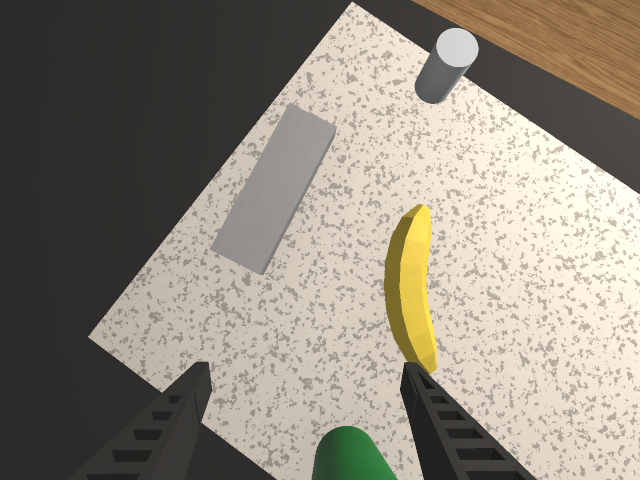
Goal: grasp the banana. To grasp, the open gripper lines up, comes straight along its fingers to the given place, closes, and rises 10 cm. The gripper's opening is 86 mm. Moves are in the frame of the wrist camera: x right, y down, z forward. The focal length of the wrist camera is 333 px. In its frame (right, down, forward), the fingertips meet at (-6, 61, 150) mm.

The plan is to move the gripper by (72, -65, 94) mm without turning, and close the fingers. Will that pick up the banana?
No

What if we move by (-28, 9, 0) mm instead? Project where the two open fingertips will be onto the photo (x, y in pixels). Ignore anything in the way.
(148, 396) and (340, 396)

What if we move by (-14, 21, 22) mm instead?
(197, 400) and (364, 400)
